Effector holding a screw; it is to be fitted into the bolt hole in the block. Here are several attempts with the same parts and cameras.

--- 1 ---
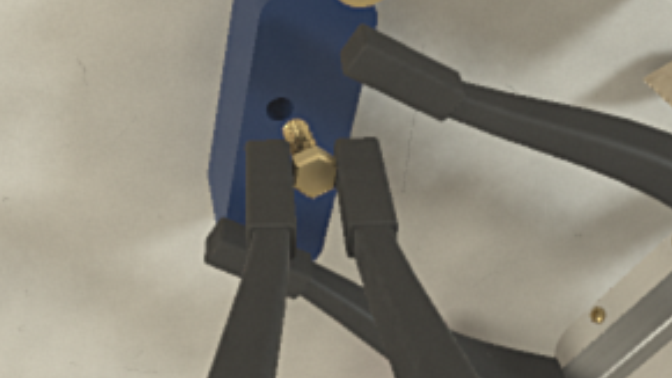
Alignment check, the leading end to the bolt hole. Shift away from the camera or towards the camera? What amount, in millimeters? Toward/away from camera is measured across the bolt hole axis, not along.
Away, 2.5 mm

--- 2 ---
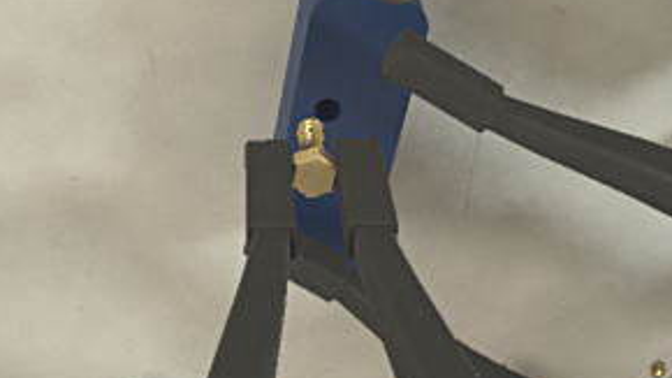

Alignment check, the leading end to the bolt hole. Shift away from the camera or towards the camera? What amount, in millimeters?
Away, 5.8 mm

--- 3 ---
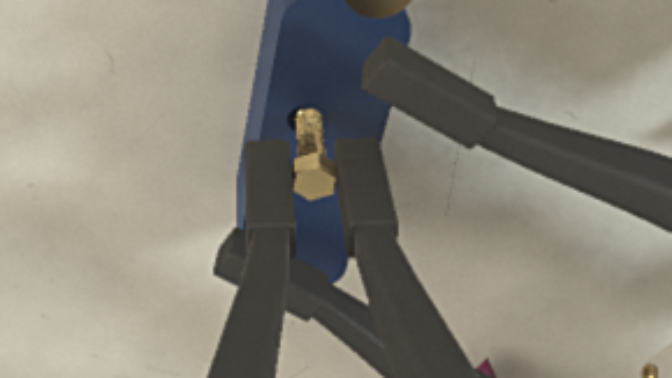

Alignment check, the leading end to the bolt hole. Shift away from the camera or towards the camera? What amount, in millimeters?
Away, 0.5 mm

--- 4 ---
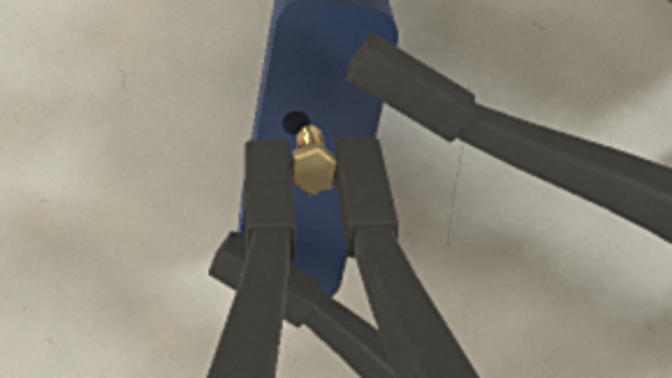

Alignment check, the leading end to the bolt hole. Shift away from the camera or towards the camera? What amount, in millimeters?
Away, 1.5 mm

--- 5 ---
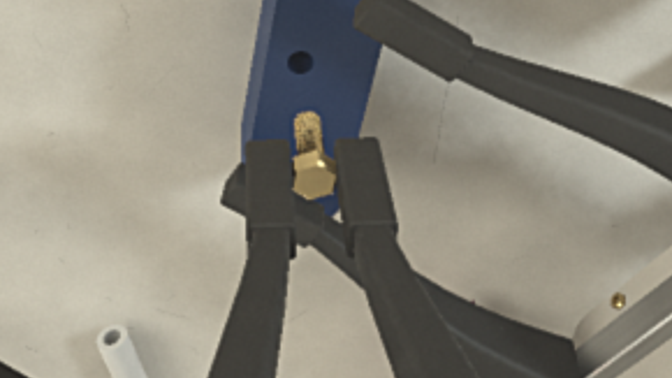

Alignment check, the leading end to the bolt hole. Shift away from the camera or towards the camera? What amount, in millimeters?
0.0 mm

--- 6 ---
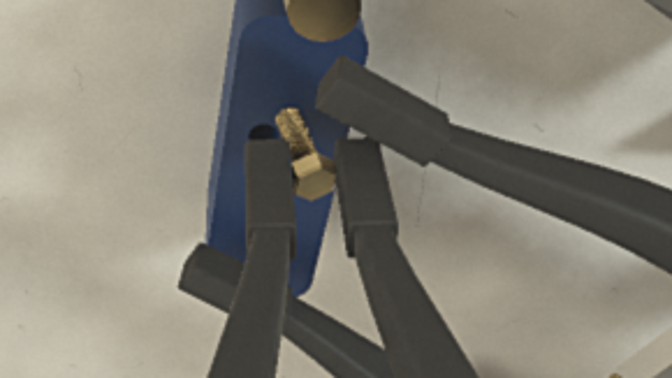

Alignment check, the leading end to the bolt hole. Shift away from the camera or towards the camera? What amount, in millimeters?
Away, 5.6 mm

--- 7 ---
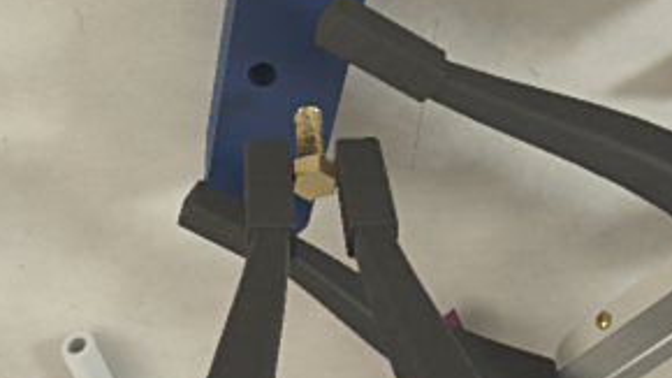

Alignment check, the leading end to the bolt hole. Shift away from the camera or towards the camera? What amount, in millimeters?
Towards, 5.2 mm

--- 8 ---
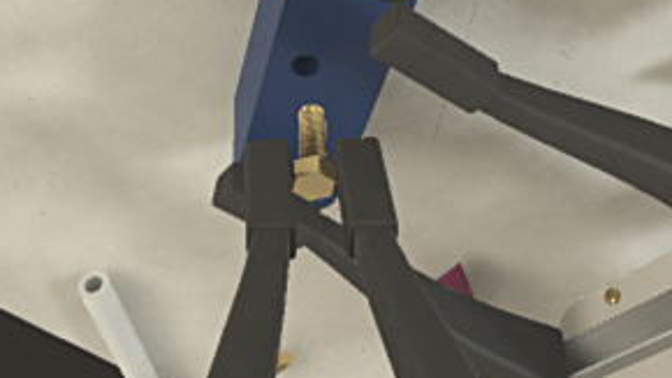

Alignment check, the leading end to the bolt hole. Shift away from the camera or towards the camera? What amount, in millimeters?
Towards, 5.4 mm
